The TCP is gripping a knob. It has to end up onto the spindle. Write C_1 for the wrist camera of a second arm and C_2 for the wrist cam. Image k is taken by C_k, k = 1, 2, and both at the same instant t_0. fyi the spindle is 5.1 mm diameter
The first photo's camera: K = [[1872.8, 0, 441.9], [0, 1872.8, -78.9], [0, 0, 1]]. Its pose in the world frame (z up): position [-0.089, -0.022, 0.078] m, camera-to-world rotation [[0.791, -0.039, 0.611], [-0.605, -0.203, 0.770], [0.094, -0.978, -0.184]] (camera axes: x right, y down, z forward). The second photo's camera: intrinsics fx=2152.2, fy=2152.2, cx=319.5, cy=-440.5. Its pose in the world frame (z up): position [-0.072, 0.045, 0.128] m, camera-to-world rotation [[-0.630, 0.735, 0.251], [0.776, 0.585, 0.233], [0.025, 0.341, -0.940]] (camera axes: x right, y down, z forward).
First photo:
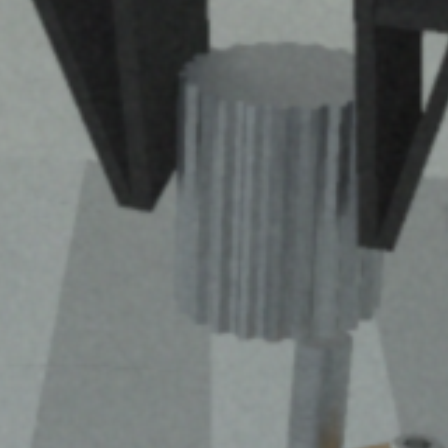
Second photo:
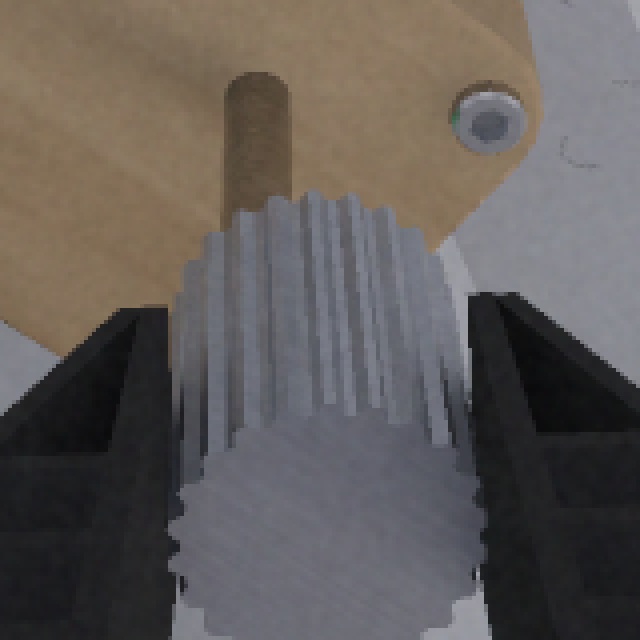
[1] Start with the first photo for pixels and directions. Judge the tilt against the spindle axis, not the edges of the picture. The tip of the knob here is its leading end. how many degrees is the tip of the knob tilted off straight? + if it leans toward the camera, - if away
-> -3°
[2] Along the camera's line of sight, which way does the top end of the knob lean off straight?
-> Toward the camera
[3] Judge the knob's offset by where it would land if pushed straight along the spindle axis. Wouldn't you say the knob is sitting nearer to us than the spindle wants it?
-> Yes
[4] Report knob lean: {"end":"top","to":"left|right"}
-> {"end":"top","to":"left"}
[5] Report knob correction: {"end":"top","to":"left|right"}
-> {"end":"top","to":"right"}
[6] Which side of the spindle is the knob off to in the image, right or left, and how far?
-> Left, 4 mm
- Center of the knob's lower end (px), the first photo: (277, 296)
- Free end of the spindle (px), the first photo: (324, 337)
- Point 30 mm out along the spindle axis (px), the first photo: (353, 9)
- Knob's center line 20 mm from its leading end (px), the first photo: (286, 78)
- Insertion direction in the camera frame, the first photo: [-0.09, 0.98, 0.18]
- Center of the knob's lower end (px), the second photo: (313, 312)
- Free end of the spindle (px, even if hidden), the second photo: (256, 308)
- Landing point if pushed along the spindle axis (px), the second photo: (311, 268)
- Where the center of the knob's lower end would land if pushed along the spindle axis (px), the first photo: (273, 343)
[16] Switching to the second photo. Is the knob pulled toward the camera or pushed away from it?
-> pulled
